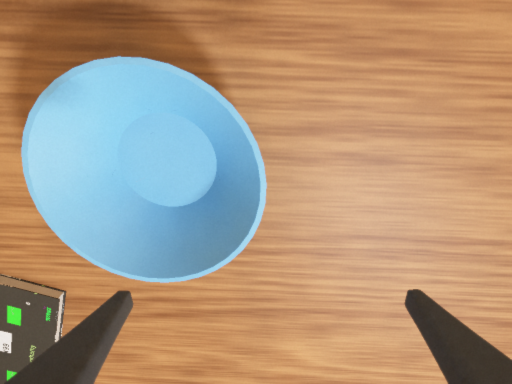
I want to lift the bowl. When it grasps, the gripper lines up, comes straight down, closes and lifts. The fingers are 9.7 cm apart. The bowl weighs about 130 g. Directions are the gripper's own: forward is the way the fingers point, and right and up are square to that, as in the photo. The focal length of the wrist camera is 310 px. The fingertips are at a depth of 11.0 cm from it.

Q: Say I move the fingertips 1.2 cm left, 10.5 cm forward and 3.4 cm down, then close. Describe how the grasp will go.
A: It swings in the fingers, since they grip too far from its center of mass.
